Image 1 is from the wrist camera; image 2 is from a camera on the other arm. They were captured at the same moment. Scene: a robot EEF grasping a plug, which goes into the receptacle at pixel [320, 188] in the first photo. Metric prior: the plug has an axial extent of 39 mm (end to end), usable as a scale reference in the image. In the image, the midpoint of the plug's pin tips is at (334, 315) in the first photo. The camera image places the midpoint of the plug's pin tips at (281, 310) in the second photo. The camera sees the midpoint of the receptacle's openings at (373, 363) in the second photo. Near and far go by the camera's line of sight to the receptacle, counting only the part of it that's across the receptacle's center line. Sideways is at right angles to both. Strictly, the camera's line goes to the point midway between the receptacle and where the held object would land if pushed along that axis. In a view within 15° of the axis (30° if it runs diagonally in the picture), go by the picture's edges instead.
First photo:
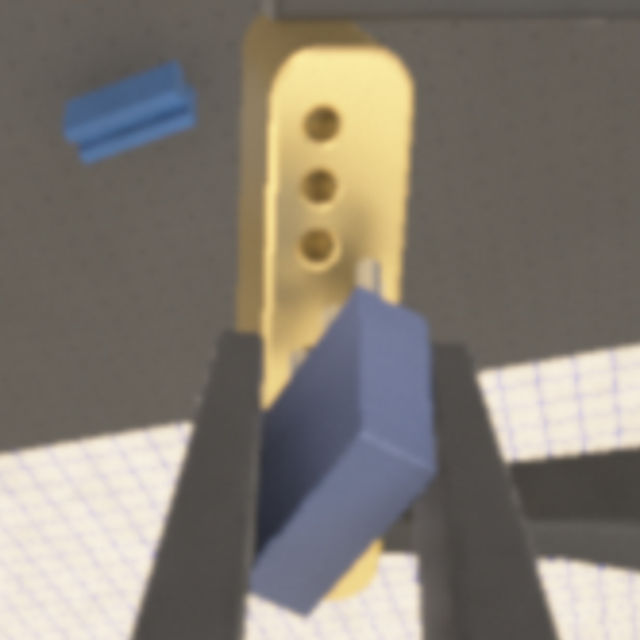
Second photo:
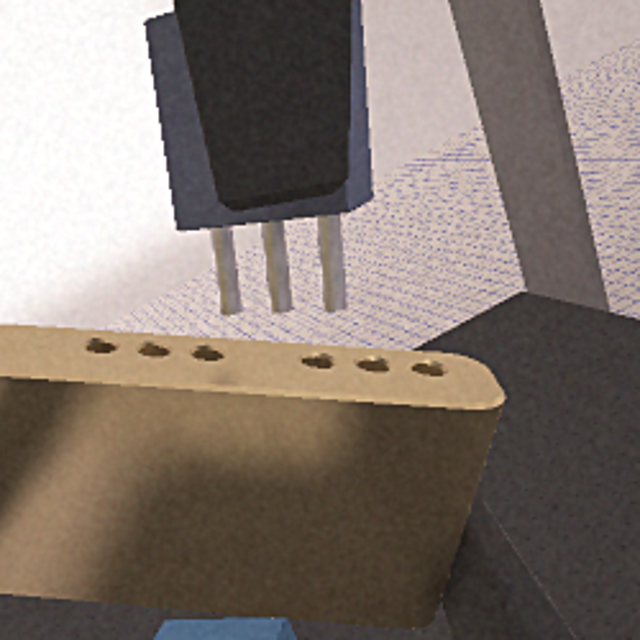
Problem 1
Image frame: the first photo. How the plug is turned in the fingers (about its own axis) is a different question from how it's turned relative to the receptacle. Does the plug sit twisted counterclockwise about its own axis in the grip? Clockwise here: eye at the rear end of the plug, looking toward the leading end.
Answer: no

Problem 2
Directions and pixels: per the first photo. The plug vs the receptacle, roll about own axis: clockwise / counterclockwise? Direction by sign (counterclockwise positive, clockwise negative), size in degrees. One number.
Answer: -28

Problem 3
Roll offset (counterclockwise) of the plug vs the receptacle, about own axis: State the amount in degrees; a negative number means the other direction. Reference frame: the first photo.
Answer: -28

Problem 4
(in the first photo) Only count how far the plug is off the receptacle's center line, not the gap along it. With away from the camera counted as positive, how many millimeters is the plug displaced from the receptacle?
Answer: 13 mm

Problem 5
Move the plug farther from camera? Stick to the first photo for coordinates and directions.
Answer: No

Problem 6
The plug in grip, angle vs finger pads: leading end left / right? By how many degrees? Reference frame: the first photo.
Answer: 0 degrees

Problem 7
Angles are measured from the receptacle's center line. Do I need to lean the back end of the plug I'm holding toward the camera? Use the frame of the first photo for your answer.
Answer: Yes.

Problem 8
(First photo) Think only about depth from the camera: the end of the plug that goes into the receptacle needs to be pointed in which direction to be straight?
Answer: Away from the camera

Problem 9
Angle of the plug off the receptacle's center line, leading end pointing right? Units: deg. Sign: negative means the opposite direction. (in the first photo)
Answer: 14

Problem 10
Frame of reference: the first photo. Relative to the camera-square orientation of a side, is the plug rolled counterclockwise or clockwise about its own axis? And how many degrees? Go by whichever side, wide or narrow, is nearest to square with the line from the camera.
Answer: clockwise, 31 degrees
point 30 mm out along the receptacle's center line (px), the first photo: (362, 262)
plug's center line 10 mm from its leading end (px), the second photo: (273, 238)
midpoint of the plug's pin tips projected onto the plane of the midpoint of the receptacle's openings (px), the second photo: (274, 360)
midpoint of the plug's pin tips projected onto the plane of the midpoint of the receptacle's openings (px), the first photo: (325, 295)

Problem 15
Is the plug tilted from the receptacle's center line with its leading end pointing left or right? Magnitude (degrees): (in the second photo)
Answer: right, 14 degrees

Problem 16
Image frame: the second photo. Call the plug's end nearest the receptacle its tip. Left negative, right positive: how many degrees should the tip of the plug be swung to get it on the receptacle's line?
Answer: -14°
